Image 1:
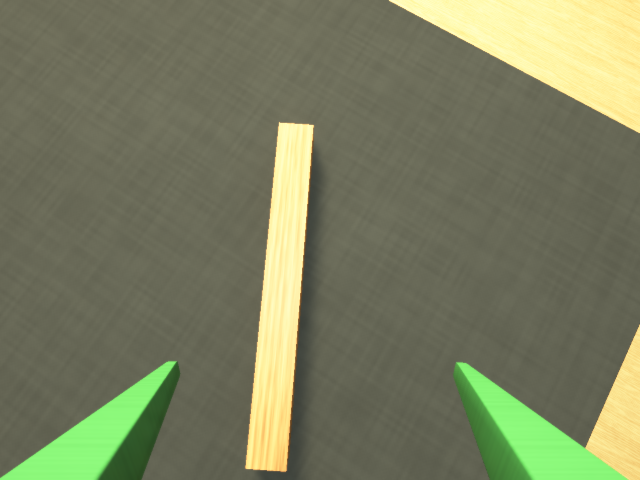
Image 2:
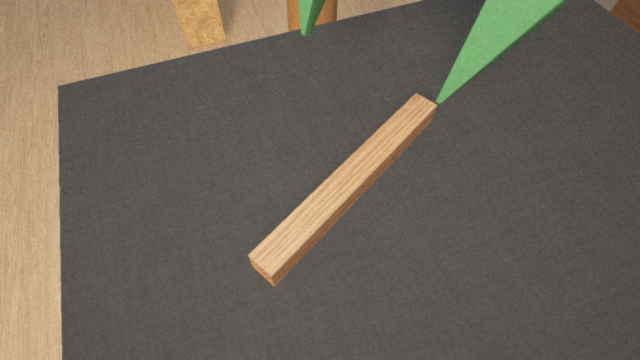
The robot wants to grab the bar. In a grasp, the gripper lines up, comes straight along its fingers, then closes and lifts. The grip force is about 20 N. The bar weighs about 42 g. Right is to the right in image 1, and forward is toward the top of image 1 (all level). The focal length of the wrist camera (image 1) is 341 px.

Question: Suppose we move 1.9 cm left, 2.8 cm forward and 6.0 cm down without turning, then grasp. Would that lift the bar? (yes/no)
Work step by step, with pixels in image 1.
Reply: Open fingertips: [192, 289] and [370, 290]
Their height above the table: 1.8 cm
Way in: clear.
The fingers overlap it by 0.4 cm from their tips.
Width at the pads: 1.9 cm
Once gripped, the pads press on it about 5° from head-on.
Weight: about 42 g
Center of mass: [284, 283]
The pads can hold that.
Answer: yes

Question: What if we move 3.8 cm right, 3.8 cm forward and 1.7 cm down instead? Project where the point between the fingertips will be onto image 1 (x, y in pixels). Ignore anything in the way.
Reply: [409, 261]

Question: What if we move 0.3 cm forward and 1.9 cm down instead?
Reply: [317, 351]
